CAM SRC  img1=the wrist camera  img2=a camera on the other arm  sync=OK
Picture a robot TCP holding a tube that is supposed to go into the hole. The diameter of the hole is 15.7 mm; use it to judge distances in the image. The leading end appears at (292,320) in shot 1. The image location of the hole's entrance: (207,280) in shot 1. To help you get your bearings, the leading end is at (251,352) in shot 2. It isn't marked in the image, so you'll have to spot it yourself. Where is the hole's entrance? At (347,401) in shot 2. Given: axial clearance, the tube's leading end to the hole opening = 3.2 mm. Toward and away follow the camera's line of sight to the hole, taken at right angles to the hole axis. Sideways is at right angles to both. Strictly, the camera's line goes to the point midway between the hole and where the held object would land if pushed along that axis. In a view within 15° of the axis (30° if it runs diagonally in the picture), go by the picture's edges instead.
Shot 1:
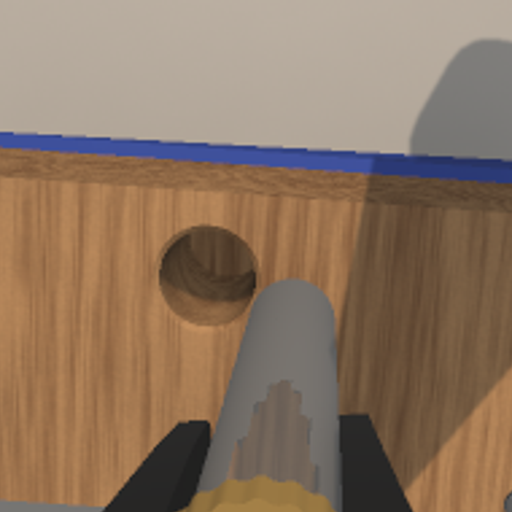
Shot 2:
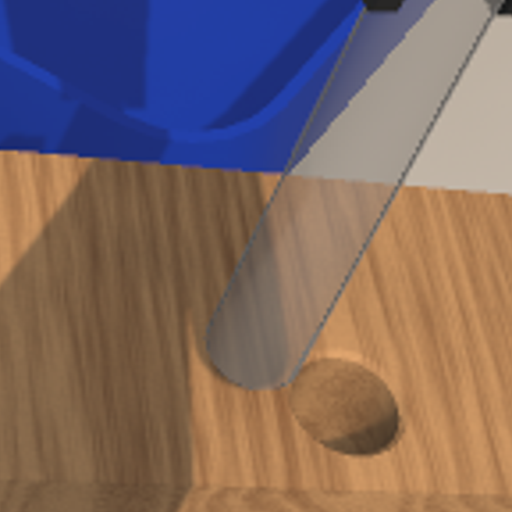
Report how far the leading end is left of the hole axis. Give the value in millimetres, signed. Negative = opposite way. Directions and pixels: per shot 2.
+14.5
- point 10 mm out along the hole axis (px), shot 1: (201,291)
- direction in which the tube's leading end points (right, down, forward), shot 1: [0.01, -0.31, 0.95]
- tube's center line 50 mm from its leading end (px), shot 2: (381,102)
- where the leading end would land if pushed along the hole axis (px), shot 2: (244,366)
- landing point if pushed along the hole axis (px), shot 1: (292,315)
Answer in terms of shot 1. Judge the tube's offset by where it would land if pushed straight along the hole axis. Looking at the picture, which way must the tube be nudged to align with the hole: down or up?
Up
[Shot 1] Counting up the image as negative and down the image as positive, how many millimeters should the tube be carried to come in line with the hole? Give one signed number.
-5.8 mm
